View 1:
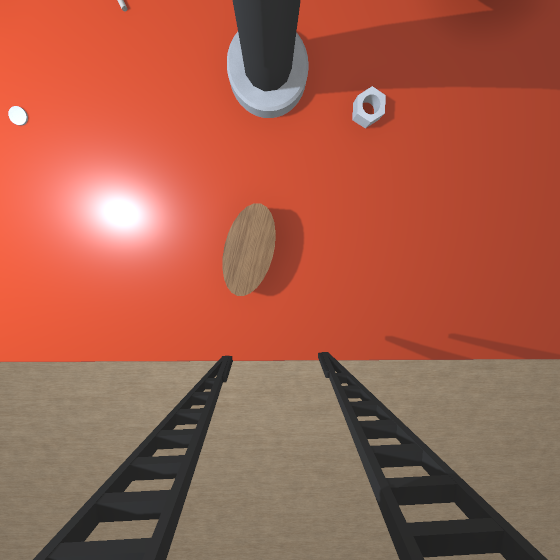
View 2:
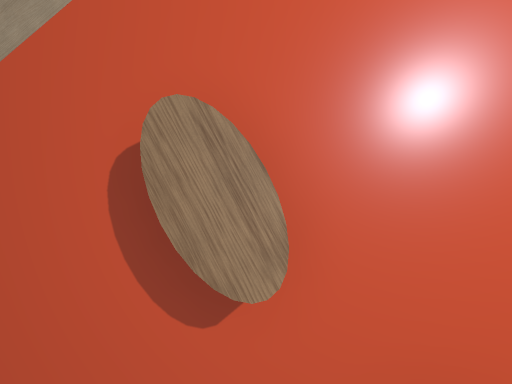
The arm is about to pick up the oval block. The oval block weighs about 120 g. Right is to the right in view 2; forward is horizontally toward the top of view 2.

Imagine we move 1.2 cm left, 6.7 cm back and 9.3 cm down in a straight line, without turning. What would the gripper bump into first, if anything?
Nothing
